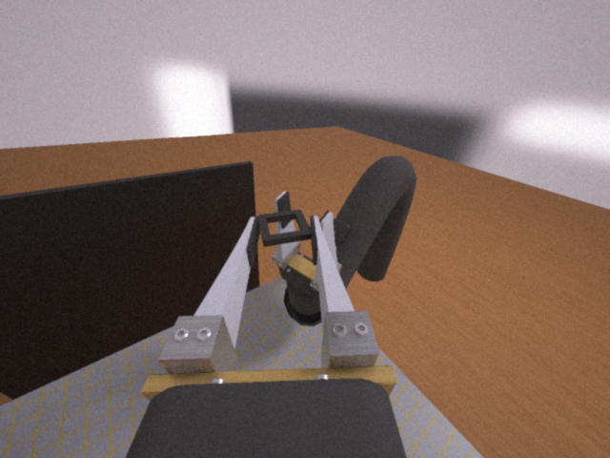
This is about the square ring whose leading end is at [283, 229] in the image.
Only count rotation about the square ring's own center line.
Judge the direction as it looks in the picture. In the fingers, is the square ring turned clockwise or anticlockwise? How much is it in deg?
anticlockwise, 13°

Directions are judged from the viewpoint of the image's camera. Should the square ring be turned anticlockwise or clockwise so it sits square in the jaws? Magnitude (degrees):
clockwise, 13°

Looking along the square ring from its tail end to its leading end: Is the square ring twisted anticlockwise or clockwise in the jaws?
anticlockwise

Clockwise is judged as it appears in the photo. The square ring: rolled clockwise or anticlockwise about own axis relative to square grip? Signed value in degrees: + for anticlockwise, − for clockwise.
13

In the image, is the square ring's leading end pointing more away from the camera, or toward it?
away
